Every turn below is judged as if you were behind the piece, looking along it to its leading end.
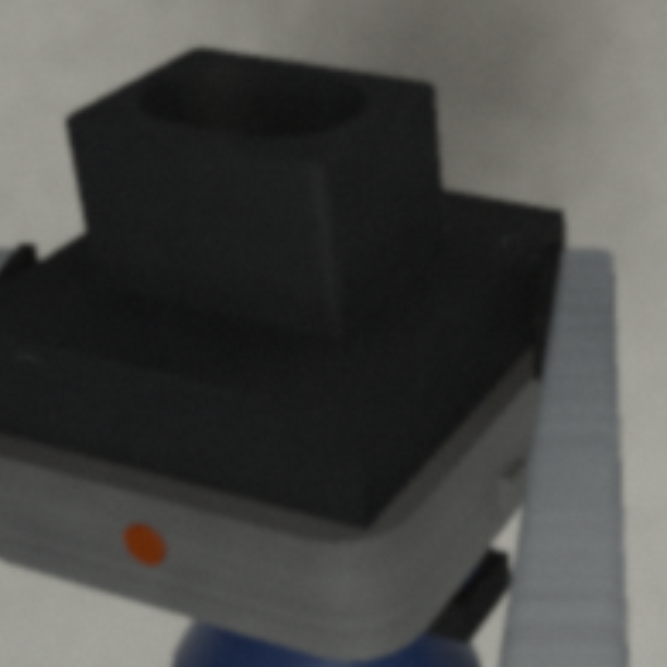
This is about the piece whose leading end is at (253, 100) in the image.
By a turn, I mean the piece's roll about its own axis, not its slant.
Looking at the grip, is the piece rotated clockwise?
No
